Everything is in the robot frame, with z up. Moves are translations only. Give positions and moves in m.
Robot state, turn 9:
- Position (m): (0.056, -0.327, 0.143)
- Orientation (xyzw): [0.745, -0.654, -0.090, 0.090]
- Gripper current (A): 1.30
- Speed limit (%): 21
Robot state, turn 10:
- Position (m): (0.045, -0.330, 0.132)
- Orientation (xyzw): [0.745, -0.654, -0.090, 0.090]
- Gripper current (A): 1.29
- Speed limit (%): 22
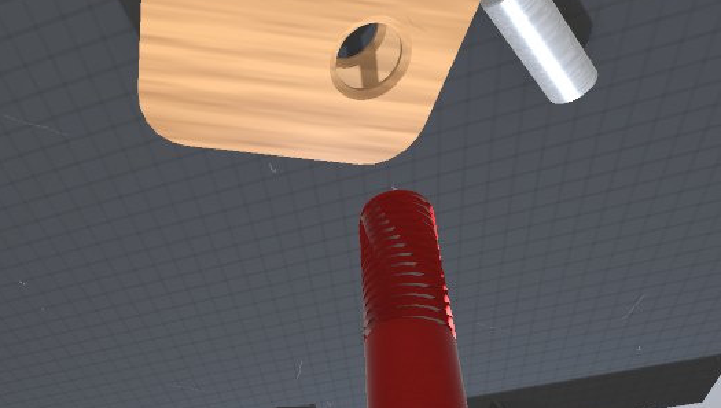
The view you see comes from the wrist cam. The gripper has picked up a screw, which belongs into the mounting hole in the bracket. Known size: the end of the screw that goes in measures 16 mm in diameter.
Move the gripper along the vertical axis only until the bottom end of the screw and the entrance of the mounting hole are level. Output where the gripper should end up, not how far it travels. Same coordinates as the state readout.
(0.045, -0.330, 0.091)
